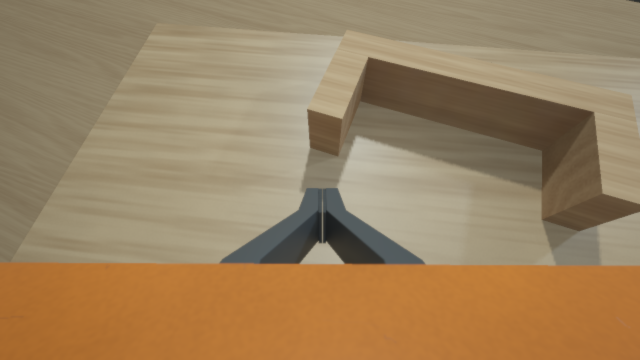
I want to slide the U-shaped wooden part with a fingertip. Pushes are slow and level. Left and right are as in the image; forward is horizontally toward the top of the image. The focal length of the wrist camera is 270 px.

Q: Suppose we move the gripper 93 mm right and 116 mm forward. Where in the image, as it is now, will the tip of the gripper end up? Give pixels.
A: [479, 19]

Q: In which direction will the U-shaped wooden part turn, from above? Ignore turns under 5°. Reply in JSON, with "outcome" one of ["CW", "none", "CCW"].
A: {"outcome": "CW"}
